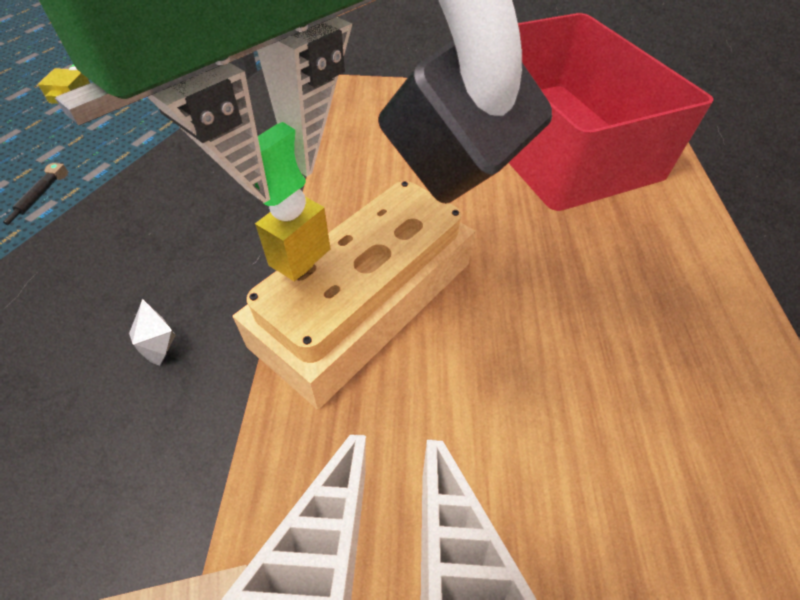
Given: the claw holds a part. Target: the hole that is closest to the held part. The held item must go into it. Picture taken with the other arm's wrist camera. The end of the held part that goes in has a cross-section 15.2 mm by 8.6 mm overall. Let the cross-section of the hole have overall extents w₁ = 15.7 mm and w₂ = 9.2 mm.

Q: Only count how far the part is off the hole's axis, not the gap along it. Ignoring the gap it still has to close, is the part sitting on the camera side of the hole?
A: Yes
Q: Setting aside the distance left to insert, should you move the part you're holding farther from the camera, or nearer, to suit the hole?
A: Farther
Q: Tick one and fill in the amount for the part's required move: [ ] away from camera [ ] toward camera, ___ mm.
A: Away from camera, 1.6 mm
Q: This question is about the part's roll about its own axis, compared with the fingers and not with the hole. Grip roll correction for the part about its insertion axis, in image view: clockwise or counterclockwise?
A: clockwise
